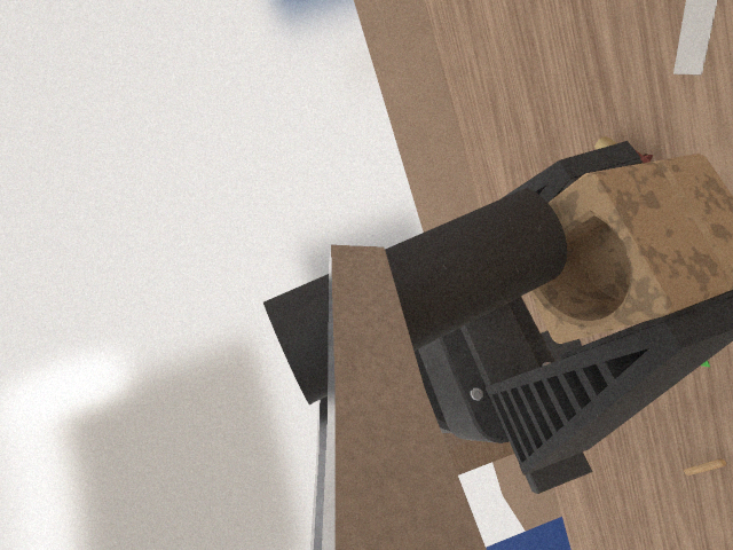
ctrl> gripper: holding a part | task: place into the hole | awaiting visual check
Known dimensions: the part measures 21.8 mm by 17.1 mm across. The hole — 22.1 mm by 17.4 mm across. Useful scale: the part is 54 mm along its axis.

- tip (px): x=524, y=235
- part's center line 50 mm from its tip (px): x=305, y=337
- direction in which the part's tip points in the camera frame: [0.89, -0.40, 0.23]
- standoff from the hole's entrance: 3 mm
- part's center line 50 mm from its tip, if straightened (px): x=291, y=289
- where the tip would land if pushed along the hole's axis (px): x=533, y=232
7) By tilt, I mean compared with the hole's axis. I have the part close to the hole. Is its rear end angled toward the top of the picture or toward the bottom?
Bottom
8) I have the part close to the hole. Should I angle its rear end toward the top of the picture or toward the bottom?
Top
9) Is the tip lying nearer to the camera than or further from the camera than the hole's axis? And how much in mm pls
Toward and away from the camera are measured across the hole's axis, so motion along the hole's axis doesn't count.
further, 6 mm
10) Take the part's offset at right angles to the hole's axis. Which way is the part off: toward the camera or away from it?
Away from the camera, 6 mm.
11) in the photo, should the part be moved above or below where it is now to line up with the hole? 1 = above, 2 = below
2
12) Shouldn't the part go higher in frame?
No
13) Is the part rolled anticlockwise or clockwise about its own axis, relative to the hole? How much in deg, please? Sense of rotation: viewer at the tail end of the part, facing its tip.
anticlockwise, 4.0 degrees
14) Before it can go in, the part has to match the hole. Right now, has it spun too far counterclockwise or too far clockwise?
counterclockwise
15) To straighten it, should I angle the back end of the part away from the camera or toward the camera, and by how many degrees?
Toward the camera, 6.4 degrees
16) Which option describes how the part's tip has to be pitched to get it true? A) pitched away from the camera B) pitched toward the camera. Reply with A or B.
A
